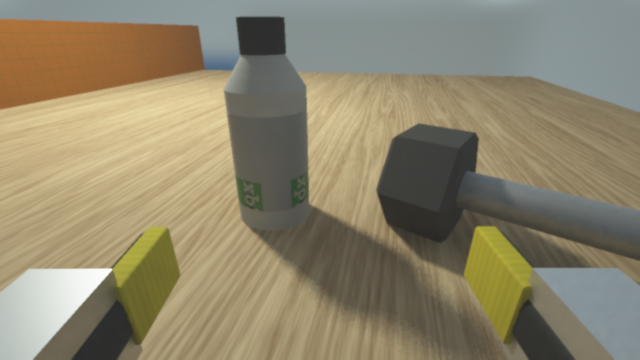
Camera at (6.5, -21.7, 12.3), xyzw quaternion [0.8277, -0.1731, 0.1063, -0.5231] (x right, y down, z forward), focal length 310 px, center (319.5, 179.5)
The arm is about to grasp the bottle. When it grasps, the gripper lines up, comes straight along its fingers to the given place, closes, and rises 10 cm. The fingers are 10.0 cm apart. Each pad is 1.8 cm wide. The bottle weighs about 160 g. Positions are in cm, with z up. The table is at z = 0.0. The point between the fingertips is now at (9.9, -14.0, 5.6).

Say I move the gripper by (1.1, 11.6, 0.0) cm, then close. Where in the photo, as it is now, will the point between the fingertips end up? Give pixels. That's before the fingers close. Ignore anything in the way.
(267, 145)

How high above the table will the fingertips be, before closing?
5.6 cm

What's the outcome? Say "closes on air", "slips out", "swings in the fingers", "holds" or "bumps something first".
holds
